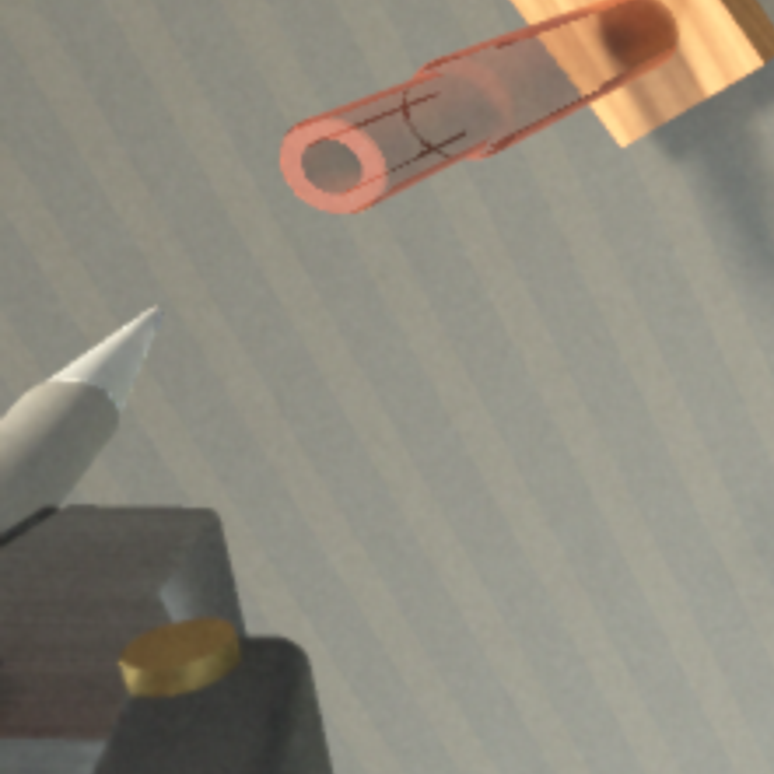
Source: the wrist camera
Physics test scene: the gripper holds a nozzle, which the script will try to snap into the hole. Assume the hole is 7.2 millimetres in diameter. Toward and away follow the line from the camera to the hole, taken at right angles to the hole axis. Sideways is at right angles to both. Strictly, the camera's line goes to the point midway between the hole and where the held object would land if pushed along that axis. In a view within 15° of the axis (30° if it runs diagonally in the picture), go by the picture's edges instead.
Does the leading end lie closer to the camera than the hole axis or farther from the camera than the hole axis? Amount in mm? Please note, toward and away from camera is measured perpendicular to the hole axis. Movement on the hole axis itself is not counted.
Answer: Farther, 3.1 mm

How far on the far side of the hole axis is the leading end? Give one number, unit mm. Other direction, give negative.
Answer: 3.1

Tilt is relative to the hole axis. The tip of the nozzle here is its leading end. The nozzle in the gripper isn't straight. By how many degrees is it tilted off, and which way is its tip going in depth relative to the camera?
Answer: 20°, tip away from the camera

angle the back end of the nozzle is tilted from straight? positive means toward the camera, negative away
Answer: +20°

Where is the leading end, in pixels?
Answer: [156, 313]

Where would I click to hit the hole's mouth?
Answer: [331, 167]

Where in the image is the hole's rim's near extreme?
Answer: [356, 155]

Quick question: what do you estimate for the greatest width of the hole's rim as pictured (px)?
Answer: 65 px

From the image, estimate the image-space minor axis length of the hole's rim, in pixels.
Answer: 51 px

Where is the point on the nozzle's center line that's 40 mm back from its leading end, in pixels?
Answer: [28, 463]

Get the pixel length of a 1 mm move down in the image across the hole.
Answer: 8.7

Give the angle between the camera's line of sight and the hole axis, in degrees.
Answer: 33 degrees

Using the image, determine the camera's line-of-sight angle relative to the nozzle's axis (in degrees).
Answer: 21 degrees

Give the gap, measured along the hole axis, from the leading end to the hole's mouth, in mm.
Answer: 34.7 mm

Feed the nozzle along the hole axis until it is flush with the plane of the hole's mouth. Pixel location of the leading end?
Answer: [341, 218]

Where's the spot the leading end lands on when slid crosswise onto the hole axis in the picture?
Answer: [141, 251]
